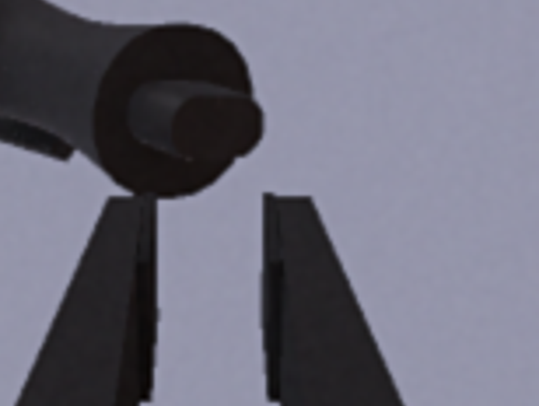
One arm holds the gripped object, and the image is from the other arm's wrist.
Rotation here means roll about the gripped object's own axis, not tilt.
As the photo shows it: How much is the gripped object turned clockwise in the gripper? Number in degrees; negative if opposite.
-30
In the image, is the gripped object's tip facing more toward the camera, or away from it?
Toward
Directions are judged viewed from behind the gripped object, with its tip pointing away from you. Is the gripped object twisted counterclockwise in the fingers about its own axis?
No
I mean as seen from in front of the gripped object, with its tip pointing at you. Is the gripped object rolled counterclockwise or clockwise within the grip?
Counterclockwise
